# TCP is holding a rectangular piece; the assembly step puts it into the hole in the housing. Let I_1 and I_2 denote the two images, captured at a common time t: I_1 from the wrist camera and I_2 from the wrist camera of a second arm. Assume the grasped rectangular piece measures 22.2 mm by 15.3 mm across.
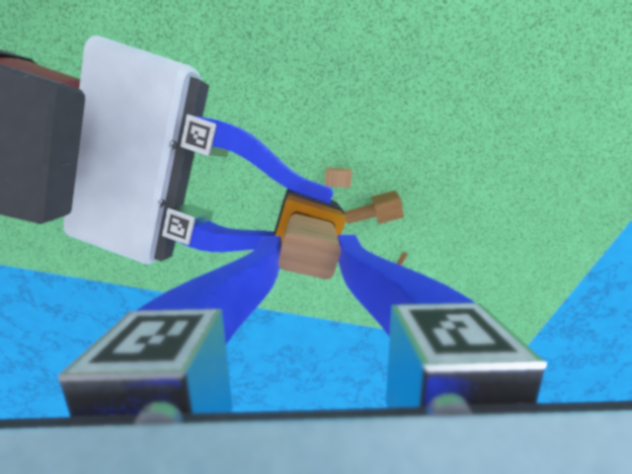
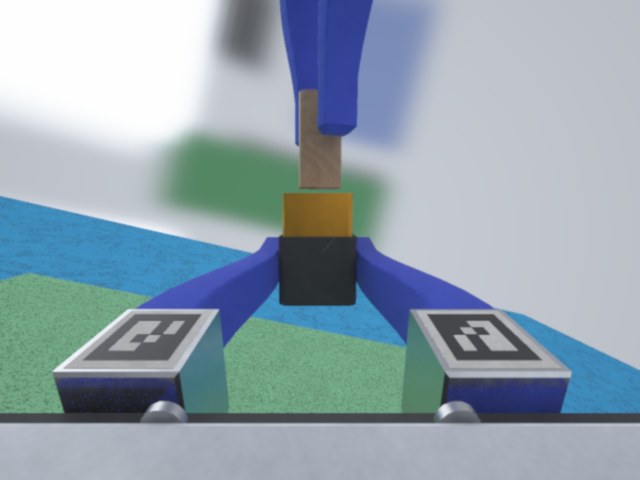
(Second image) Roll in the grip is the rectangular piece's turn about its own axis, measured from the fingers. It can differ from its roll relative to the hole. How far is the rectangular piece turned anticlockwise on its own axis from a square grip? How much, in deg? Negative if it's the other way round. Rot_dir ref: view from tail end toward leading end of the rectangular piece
-15

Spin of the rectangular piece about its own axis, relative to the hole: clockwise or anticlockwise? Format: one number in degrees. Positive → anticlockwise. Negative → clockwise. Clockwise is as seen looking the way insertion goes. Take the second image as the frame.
4

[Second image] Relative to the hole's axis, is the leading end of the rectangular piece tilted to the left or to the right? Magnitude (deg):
Left, 1°

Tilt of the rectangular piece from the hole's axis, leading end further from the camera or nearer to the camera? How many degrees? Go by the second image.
Further, 2°

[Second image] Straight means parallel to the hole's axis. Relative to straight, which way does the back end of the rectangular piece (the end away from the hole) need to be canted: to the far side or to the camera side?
Far side

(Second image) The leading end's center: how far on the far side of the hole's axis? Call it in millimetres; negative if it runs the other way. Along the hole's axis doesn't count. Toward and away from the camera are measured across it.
-0.2
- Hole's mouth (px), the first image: (309, 231)
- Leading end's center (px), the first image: (309, 233)
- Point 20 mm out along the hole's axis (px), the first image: (311, 243)
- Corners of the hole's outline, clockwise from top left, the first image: (292, 209), (337, 222), (326, 252), (282, 239)
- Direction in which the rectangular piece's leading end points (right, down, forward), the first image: [-0.02, -0.26, 0.97]
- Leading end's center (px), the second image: (318, 188)
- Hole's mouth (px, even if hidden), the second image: (318, 195)
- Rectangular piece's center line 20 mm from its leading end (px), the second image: (319, 135)
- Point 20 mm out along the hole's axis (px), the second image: (317, 143)
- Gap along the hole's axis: 2.7 mm
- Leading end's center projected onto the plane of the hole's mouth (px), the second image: (318, 195)
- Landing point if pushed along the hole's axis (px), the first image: (309, 231)
